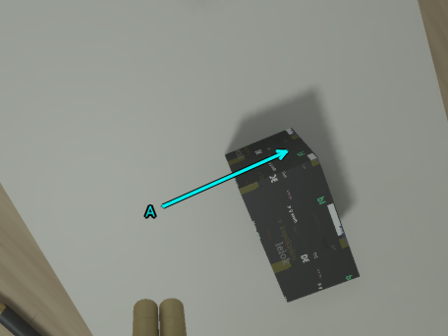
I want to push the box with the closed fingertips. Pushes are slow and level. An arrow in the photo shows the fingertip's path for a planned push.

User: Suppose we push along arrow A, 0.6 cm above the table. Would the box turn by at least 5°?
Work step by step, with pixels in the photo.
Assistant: The push goes from (163, 206) to (286, 151).
In the photo, it goes mostly right.
The center of mass is at (289, 212). Projected to the push's height, it's at (281, 198).
The push's line passes above the center of mass.
Pushing right, above the center of mass, turns it clockwise.
Answer: Yes.
